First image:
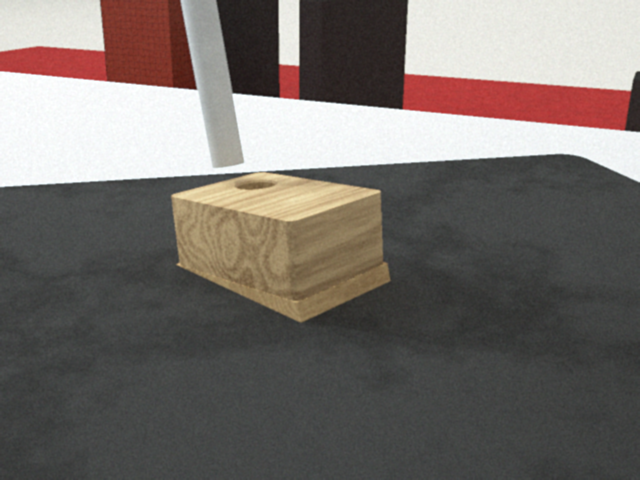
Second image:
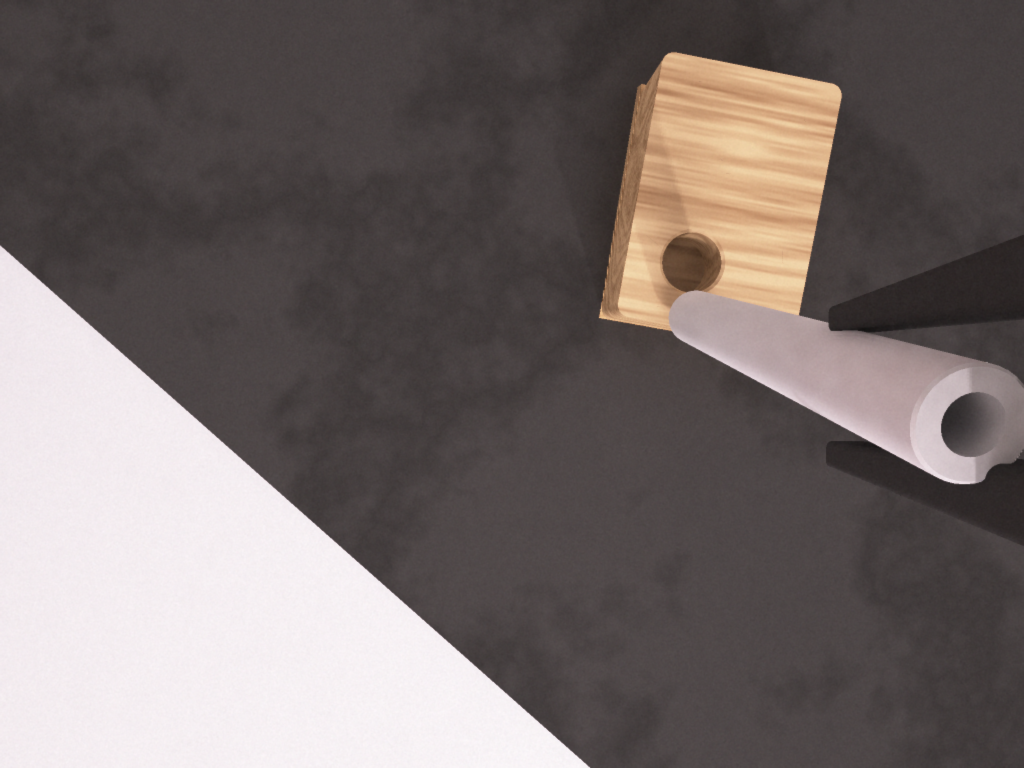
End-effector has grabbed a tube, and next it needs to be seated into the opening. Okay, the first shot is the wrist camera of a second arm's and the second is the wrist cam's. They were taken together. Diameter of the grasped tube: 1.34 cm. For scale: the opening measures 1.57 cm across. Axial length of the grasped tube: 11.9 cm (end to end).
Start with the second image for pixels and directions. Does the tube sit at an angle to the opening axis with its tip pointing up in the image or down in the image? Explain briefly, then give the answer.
Tip at (694, 317)
50 mm back along its center line: (760, 342)
If it were straight, that would be at (765, 310)
The difference has a component of 30.0 px down in the image
At about 5.22 px/mm, that's 30.0 / 5.22 = 5.7 mm
Its tail end leans asin(5.7 / 50) = 7° that way, so its tip points up in the image
Answer: Up
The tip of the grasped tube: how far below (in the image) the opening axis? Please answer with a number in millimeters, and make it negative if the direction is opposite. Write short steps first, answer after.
Tip at (694, 317), opening at (692, 262)
Gap along the axis ≈ 6.8 mm
Pushed straight in, it lands at (688, 317)
Its miss has a component of 53.2 px down in the image
Scale that way ≈ 3.84 px/mm
Offset = 53.2 / 3.84 = 13.9 mm
Answer: 13.9
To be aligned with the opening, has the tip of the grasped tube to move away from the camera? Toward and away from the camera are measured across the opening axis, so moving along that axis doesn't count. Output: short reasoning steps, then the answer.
The second image: tip at (694, 317), opening at (692, 262)
The first image: tip at (228, 165), opening at (256, 184)
Let g be the gap along the axis, d the offset away from the second image's camera, and s the offset downward in the second image
s ≈ 13.9 mm
In the second image it looks -3.7 mm out along the axis: 0.27 g + 0.96 d - 0.11 s = -3.7
In the first image it looks 8.8 mm out along the axis: 0.98 g - 0.2 d + 0.1 s = 8.8
Solving: g = 6.7 mm, d = -4.1 mm
Answer: Yes
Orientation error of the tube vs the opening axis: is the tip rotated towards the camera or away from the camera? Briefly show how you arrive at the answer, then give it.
Tip at (694, 317)
50 mm back along its center line: (760, 342)
If it were straight, that would be at (765, 310)
The difference has a component of 10.2 px towards the camera
At about 5.18 px/mm, that's 10.2 / 5.18 = 2.0 mm
Its tail end leans asin(2.0 / 50) = 2° that way, so its tip points away from the camera
Answer: Away
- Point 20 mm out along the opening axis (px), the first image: (251, 134)
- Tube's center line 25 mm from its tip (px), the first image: (217, 103)
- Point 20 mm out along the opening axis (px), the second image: (715, 254)
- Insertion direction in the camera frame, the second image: [-0.05, -0.07, 1.00]
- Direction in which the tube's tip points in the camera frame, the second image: [-0.03, -0.19, 0.98]
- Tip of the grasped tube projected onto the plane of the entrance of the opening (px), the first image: (230, 181)
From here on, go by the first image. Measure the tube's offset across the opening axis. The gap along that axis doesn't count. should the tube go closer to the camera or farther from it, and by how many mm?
closer to the camera, 10.2 mm
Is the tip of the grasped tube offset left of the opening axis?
Yes
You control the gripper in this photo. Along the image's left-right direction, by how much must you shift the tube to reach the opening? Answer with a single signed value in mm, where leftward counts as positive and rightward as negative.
-10.3 mm
